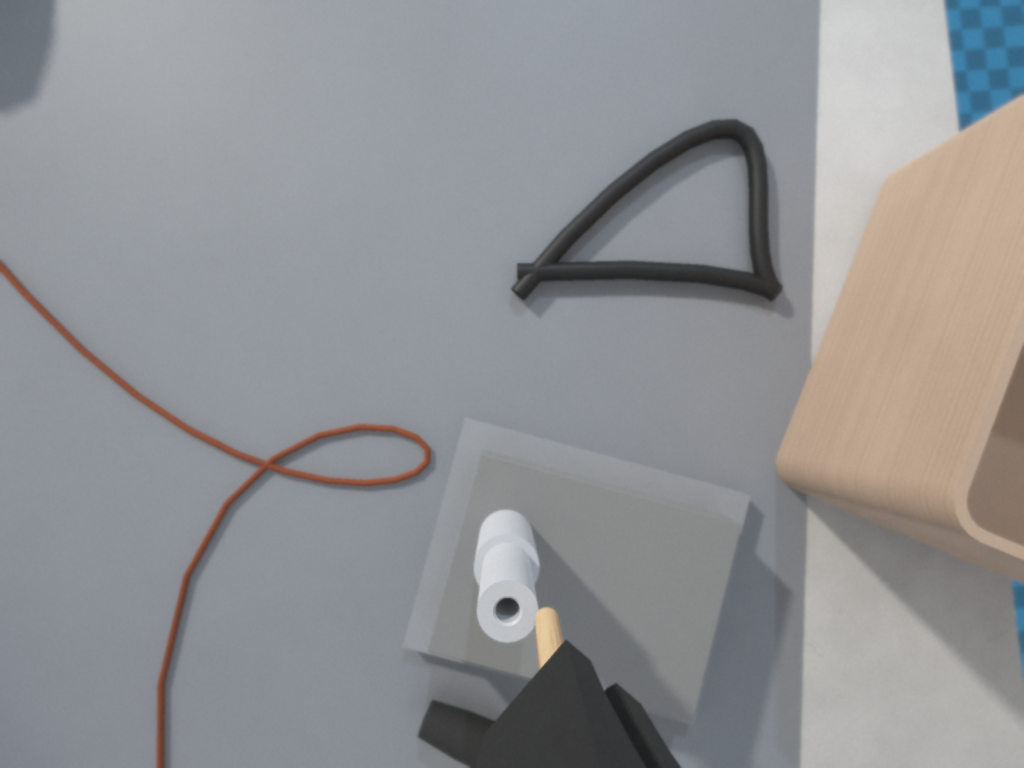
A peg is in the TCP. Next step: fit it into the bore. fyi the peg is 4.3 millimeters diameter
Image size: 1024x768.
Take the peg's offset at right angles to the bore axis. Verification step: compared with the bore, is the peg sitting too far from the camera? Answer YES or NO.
YES
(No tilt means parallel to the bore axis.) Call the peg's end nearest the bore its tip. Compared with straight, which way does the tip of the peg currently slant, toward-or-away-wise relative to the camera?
Toward the camera
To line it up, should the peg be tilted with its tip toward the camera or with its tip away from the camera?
Tilt it 2.1° with its tip away from the camera.
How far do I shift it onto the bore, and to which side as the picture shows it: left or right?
7 mm to the left
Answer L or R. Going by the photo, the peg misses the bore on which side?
R
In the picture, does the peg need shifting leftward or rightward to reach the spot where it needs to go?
It needs shifting leftward.
